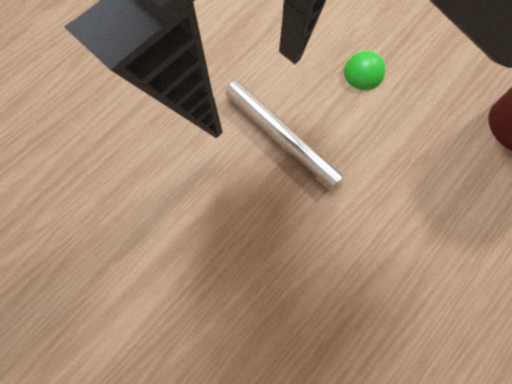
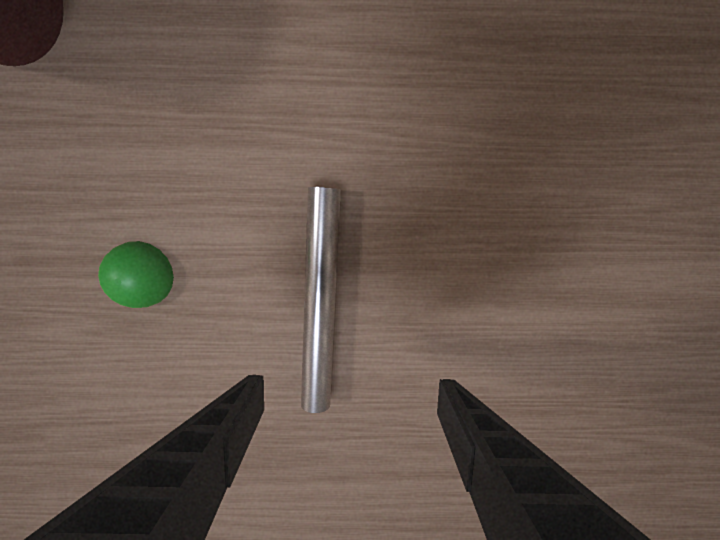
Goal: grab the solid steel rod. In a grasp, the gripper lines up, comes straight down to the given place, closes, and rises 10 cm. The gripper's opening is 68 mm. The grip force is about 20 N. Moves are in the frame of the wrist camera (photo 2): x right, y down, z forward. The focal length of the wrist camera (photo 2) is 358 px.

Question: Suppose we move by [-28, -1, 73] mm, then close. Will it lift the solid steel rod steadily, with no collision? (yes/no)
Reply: yes

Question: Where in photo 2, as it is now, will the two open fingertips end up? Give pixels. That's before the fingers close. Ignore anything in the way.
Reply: [250, 349] and [364, 352]

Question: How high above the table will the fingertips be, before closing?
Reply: 5 mm
